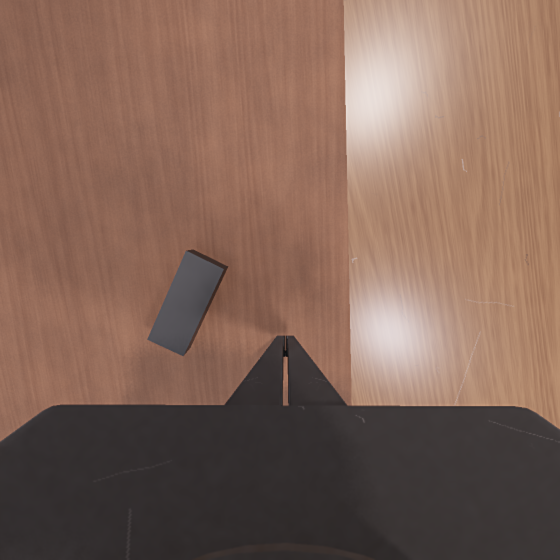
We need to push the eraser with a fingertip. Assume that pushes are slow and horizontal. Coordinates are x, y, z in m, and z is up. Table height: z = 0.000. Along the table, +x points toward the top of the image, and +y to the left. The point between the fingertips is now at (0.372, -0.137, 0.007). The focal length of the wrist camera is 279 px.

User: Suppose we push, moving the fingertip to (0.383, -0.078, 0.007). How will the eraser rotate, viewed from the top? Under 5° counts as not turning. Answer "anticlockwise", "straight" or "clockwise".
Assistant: clockwise

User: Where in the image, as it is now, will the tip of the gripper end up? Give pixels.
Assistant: (186, 319)

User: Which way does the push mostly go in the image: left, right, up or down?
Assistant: left

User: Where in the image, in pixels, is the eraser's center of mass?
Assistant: (188, 302)
